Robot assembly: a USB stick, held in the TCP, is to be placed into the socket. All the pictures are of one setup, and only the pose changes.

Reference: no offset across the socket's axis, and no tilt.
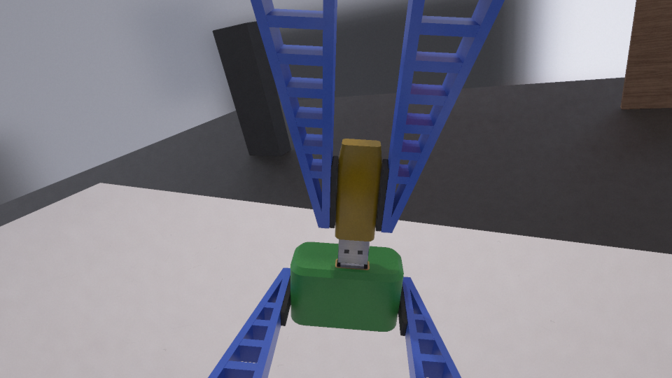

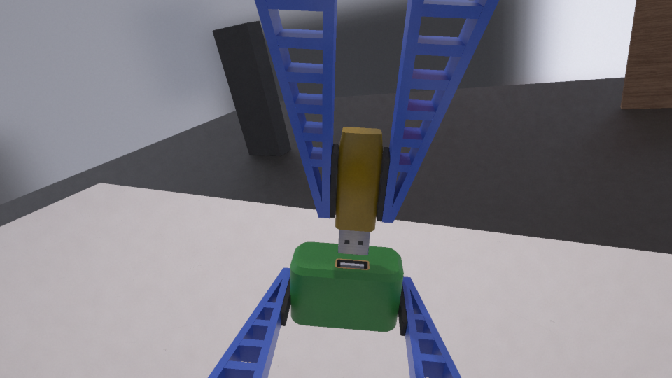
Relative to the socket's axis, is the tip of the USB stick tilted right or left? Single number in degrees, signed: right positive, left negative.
0

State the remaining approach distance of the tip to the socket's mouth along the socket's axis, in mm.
6 mm

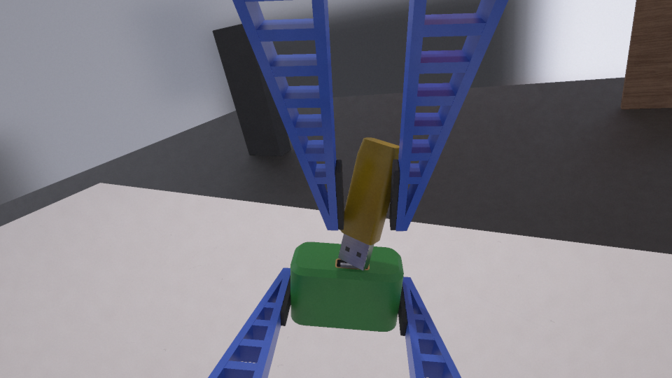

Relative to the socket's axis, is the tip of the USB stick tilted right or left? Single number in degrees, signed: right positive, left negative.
-9

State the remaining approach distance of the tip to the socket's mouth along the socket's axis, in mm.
2 mm

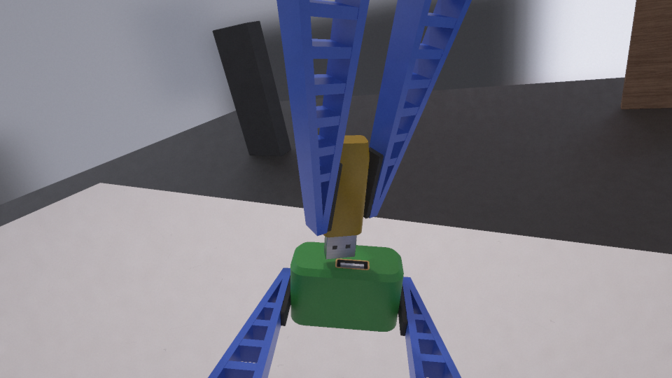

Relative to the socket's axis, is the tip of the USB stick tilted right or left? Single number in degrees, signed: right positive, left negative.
-1

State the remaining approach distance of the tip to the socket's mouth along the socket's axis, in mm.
4 mm

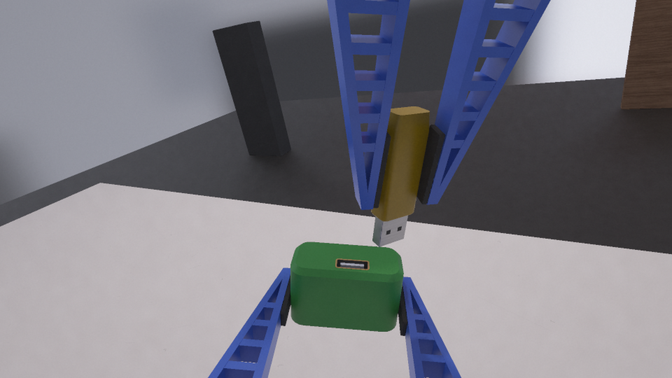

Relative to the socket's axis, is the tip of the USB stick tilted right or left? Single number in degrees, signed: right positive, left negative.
-2

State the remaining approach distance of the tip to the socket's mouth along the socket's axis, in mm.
15 mm

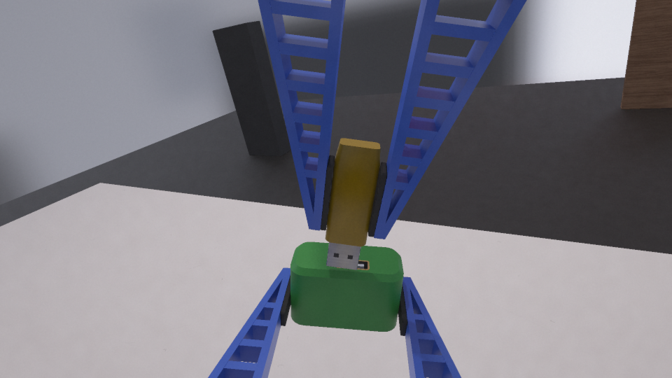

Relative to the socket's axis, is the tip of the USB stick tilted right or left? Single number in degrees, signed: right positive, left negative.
-4

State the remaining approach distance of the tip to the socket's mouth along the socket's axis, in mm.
3 mm

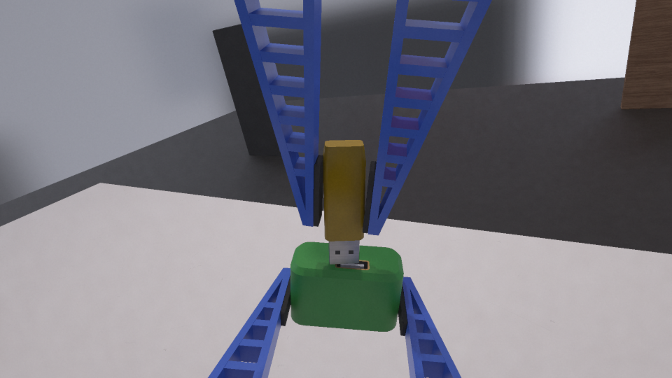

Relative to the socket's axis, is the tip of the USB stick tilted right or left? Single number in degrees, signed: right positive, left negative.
+3

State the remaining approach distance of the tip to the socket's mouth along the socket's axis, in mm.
1 mm

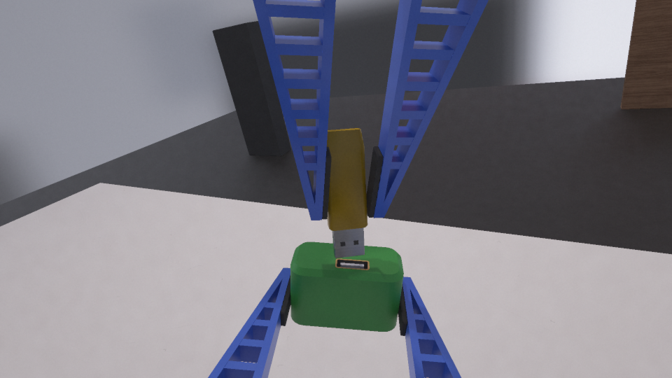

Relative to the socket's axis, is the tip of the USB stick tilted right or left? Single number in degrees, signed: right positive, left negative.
+7

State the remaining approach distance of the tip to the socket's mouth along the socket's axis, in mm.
4 mm
